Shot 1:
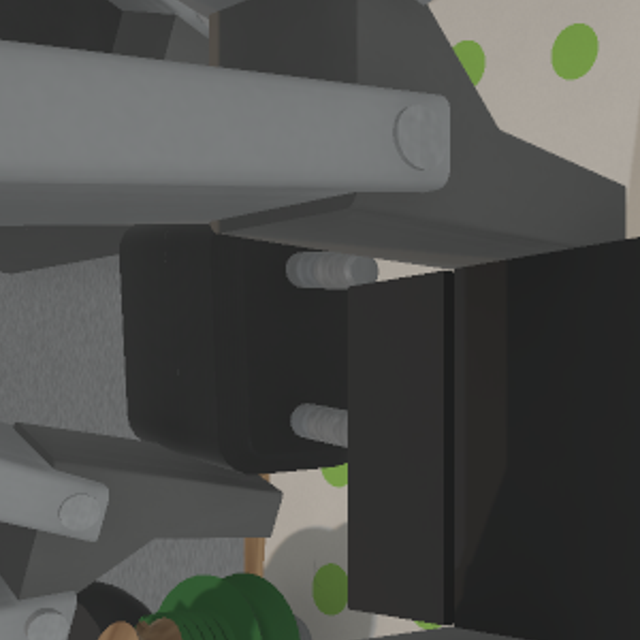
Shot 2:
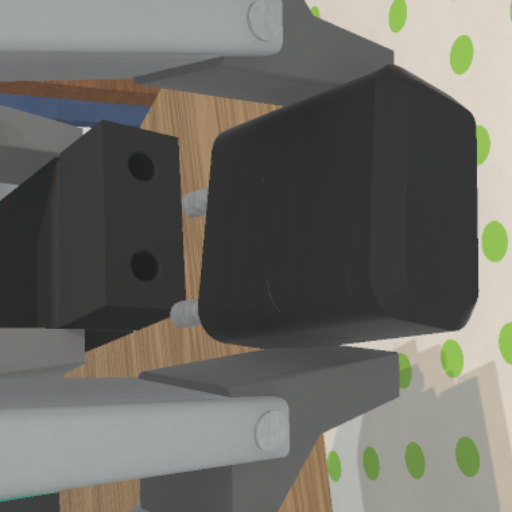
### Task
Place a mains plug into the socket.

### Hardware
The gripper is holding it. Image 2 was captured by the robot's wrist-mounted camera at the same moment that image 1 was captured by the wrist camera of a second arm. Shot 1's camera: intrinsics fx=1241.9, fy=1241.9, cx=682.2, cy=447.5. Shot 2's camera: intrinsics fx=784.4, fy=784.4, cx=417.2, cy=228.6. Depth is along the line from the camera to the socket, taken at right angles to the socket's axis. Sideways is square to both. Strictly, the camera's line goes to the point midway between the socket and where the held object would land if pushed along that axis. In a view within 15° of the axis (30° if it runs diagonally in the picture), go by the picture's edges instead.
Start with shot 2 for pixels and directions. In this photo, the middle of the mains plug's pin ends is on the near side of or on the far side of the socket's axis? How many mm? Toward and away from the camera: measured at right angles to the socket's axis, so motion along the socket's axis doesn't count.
5.0 mm to the near side
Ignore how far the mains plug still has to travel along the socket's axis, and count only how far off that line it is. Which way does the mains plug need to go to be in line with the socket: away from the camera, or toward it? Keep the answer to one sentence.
It needs to go away from the camera.
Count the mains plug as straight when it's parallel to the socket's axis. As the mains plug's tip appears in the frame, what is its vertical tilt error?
Tip tilted up
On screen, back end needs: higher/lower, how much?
Higher, 7°
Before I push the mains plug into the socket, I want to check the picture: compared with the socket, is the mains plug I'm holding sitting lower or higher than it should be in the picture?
lower
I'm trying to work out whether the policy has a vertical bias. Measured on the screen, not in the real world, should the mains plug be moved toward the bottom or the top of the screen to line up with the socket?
Top
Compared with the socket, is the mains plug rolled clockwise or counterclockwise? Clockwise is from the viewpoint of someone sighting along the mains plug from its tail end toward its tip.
clockwise
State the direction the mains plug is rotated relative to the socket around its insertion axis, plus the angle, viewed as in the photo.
clockwise, 5°
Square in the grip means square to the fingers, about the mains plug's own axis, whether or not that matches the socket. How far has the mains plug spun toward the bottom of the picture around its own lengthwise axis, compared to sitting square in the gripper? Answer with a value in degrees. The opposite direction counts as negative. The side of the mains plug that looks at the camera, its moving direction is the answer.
-14
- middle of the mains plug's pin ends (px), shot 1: [365, 352]
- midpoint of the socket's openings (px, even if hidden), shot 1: [408, 448]
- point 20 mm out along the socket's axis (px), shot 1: [316, 448]
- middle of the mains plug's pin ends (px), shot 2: [185, 259]
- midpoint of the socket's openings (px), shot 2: [144, 215]
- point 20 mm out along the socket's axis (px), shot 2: [206, 178]
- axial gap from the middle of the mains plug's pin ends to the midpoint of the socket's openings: 10.7 mm
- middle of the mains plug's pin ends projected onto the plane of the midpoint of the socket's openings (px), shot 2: [152, 275]
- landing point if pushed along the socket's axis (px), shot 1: [417, 347]
